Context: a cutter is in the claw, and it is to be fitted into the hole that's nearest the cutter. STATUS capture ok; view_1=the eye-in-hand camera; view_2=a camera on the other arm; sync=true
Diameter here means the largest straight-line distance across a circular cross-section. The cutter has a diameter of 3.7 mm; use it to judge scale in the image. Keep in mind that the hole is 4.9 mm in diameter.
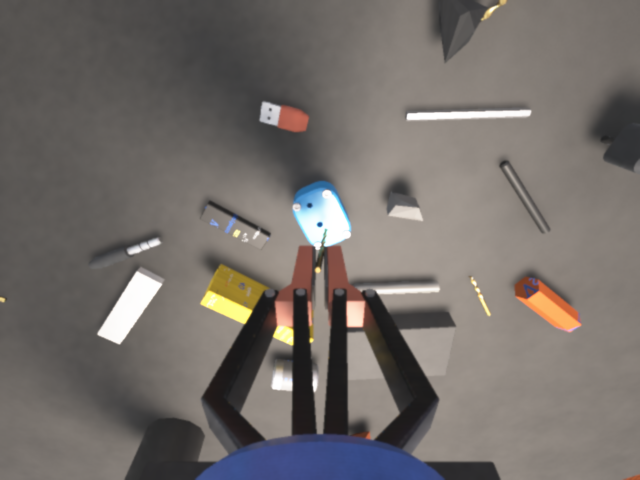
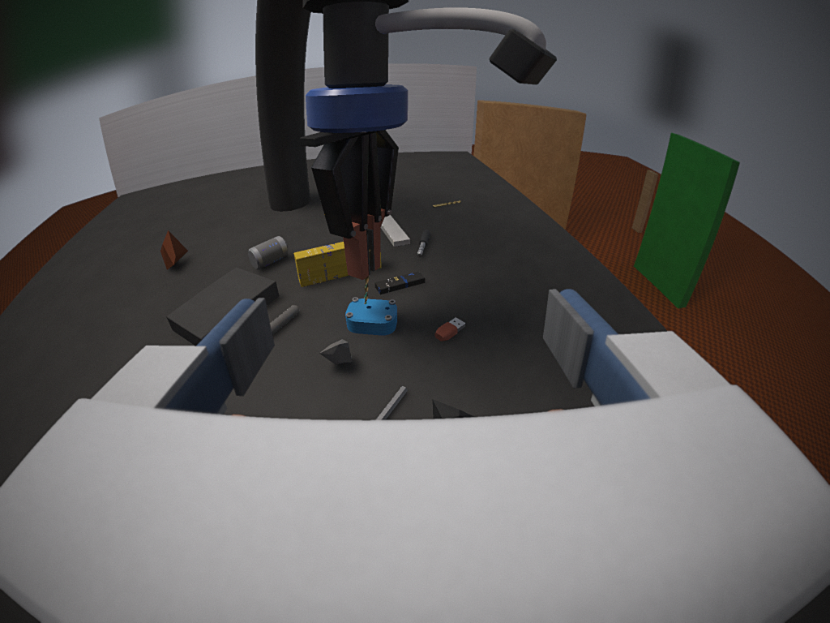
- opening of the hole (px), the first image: (319,224)
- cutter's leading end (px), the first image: (326,229)
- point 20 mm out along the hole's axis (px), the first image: (320,238)
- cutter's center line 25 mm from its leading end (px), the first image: (322,246)
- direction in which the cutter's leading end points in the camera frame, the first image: [0.11, -0.47, 0.88]
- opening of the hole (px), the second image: (369,307)
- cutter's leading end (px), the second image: (365,303)
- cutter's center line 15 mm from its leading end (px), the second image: (366,289)
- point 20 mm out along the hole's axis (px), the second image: (367,289)
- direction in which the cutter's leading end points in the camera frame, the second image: [-0.11, 0.83, 0.54]
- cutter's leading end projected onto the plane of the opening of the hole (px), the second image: (366,309)
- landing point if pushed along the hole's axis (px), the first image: (326,224)
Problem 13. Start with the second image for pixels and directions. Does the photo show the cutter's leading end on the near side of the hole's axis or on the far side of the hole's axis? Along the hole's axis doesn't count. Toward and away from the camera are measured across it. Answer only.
near side
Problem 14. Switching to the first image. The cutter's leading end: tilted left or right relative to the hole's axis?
right
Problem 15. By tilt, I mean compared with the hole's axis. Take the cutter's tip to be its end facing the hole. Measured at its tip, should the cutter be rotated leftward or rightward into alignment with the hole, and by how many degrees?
Leftward, 7°
